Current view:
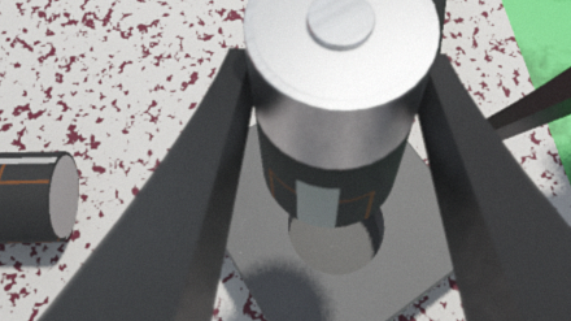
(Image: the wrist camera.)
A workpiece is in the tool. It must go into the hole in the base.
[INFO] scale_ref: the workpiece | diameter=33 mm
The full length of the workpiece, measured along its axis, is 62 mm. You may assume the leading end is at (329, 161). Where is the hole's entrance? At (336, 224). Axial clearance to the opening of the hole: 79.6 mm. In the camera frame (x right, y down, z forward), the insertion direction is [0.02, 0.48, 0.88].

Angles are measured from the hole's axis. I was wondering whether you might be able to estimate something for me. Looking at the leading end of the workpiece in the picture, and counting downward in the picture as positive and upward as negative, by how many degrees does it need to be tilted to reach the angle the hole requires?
-4°
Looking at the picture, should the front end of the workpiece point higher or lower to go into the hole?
higher
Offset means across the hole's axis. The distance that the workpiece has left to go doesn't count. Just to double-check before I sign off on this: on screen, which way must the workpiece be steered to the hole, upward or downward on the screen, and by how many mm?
Upward, 3 mm
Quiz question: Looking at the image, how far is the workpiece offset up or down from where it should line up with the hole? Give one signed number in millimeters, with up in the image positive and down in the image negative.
-3 mm
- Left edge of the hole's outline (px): (287, 224)
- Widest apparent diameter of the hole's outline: 99 px
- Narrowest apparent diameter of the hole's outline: 95 px
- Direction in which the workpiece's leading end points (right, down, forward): [0.01, 0.54, 0.84]
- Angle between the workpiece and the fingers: 56°
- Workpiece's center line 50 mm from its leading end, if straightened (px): (336, 73)
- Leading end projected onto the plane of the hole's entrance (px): (323, 233)
